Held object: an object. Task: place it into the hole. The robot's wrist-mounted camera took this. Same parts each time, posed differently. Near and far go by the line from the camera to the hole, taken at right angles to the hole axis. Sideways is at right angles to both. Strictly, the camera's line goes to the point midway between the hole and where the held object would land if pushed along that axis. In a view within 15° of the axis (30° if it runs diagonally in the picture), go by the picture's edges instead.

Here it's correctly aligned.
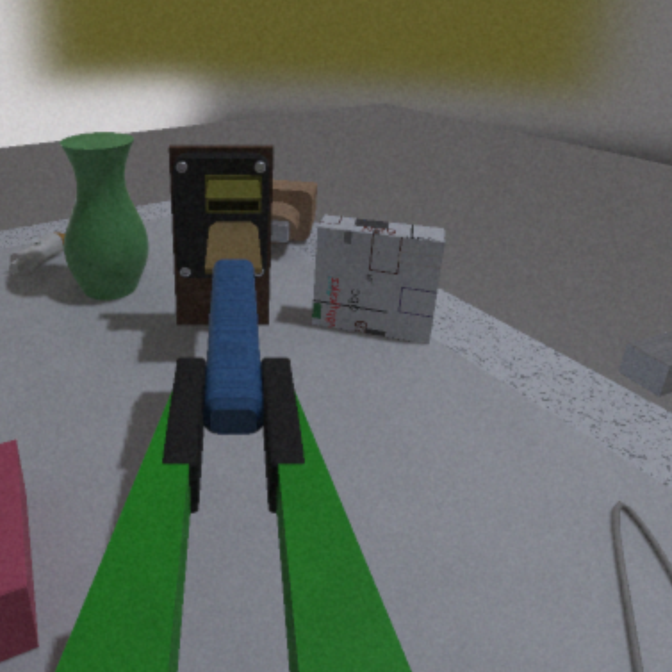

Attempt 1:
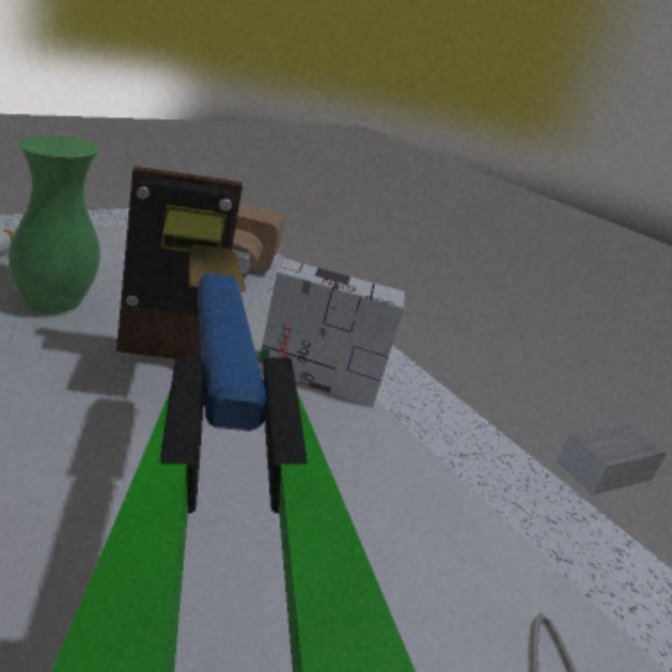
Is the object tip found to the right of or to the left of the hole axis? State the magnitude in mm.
right, 10 mm

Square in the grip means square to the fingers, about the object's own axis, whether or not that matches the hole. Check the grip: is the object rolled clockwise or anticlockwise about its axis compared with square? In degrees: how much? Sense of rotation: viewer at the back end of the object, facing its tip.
clockwise, 9.8°

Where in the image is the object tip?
[211, 247]

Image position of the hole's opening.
[190, 244]

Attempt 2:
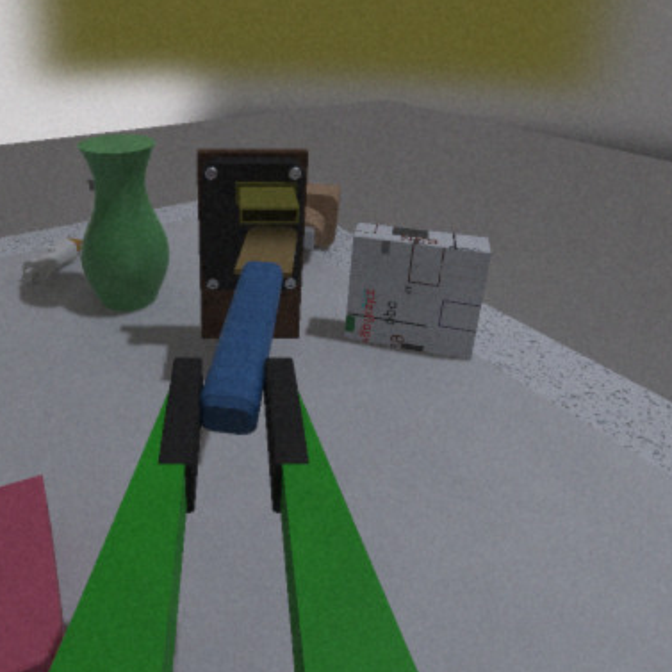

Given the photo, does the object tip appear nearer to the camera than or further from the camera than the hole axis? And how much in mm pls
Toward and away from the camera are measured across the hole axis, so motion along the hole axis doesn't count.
further, 4 mm

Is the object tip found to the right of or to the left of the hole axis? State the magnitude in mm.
right, 1 mm

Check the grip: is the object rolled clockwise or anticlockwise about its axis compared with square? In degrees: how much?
clockwise, 0.1°

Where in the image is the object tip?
[274, 227]

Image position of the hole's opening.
[269, 215]

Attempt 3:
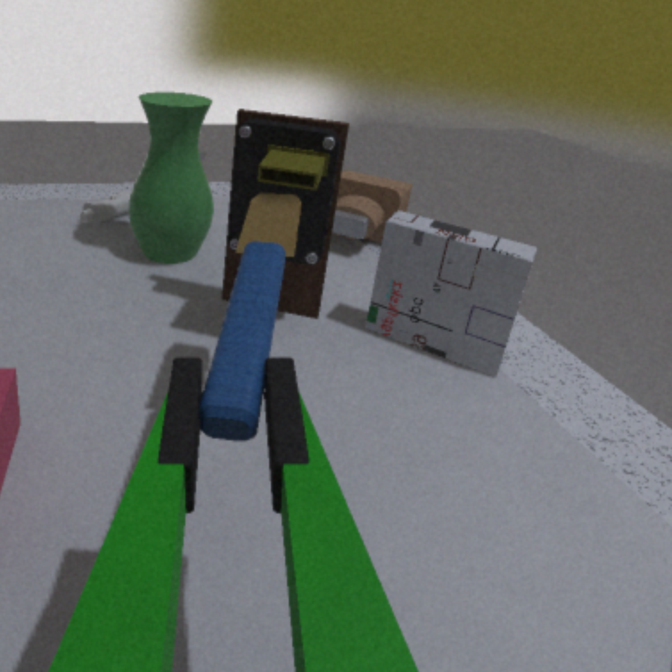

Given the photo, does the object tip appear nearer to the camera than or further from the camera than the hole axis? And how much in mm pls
further, 6 mm

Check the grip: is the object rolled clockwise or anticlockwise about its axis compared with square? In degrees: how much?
anticlockwise, 1.7°

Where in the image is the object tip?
[278, 195]

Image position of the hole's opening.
[287, 177]

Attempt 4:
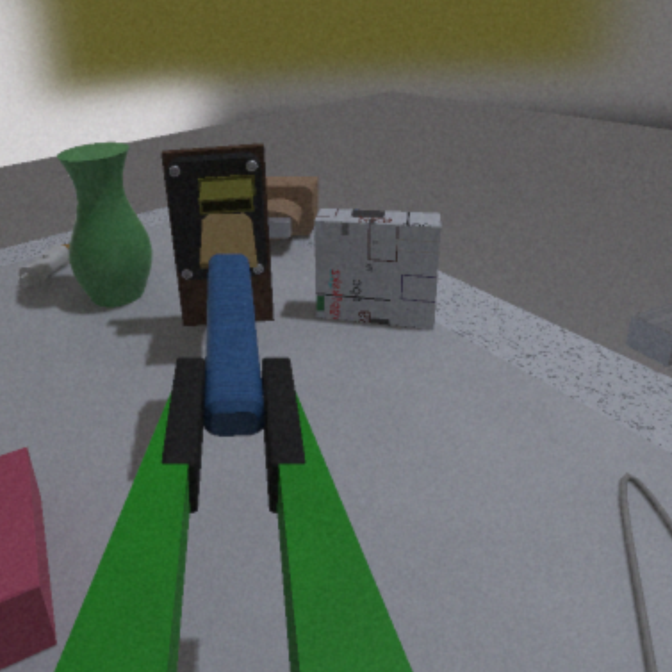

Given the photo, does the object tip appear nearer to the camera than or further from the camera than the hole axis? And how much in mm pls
nearer, 6 mm

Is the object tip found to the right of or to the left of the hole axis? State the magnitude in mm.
0 mm

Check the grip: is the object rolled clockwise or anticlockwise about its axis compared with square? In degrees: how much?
0.0°

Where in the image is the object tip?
[226, 214]

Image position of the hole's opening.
[226, 205]
